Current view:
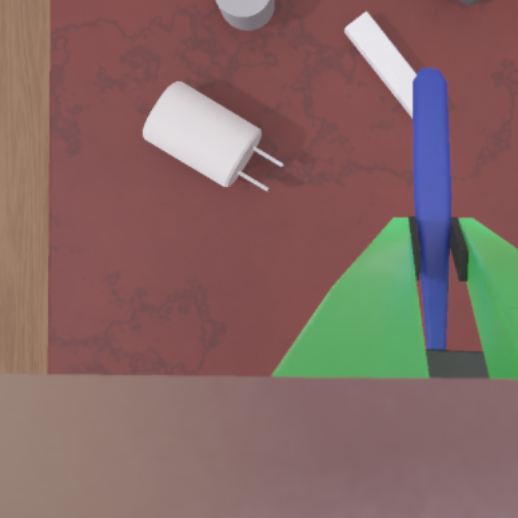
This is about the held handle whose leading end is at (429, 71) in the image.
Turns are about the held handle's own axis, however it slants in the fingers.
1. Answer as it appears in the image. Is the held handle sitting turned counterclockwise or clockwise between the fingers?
Clockwise
